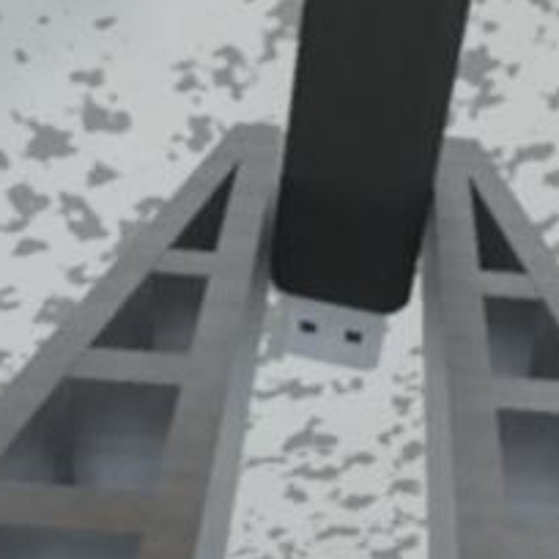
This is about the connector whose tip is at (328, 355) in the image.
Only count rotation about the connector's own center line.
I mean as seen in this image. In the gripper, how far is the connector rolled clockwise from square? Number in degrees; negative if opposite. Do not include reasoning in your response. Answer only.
7.2
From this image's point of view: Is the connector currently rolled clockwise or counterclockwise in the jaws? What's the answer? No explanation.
Clockwise
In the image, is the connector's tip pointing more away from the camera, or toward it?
Away
